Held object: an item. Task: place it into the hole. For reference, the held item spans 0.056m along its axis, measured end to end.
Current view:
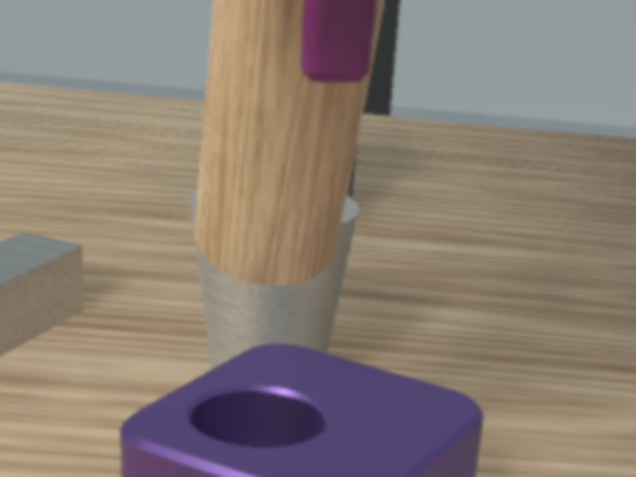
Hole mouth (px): [258, 415]
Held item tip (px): [266, 236]
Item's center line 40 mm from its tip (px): [294, 31]
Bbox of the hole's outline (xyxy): [190, 387, 324, 445]
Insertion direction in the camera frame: [-0.08, 0.87, 0.48]
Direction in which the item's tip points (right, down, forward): [-0.16, 0.61, 0.77]
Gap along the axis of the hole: 34.1 mm
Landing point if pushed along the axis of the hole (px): [257, 415]
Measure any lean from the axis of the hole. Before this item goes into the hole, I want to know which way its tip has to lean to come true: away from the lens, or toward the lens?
Toward the lens
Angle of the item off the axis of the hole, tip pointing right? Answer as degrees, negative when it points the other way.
-4
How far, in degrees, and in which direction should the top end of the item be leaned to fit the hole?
4° to the left
